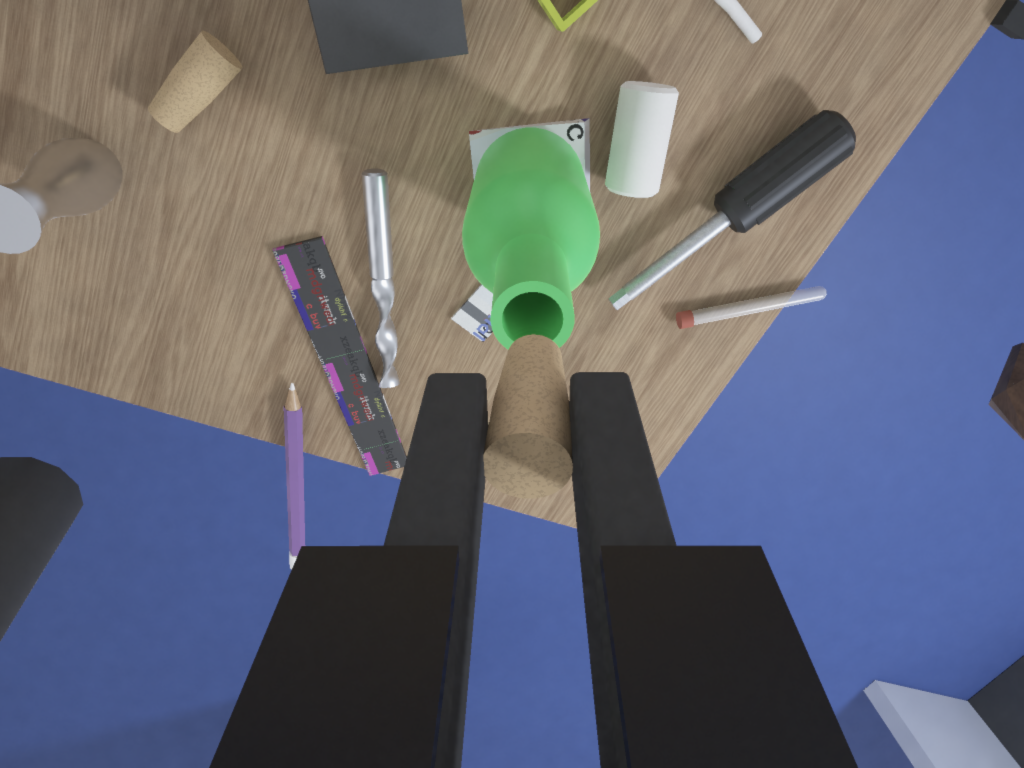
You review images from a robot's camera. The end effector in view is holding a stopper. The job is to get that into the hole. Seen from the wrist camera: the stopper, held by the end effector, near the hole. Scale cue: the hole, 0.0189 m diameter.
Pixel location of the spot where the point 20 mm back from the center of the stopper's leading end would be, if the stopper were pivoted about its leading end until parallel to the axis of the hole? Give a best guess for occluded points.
(535, 399)
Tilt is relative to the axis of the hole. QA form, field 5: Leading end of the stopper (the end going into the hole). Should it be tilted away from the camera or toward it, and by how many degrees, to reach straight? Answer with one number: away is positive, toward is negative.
5°
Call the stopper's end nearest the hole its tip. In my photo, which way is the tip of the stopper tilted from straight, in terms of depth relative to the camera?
Toward the camera
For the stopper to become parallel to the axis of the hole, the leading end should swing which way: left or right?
left
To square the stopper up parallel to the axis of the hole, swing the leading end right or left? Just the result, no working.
left
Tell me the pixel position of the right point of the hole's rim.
(563, 319)
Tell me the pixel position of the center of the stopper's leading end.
(534, 357)
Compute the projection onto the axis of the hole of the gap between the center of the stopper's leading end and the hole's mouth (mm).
29.3
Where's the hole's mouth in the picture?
(532, 320)
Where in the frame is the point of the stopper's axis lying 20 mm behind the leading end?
(531, 405)
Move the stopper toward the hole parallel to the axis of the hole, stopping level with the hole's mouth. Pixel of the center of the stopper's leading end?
(533, 309)
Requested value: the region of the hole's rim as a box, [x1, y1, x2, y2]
[501, 291, 563, 347]
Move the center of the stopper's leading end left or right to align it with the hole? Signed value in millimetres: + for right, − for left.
-0.3
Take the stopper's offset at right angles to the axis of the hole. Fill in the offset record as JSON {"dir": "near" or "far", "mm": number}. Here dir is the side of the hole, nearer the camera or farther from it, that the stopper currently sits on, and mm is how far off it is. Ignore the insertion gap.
{"dir": "near", "mm": 3.5}
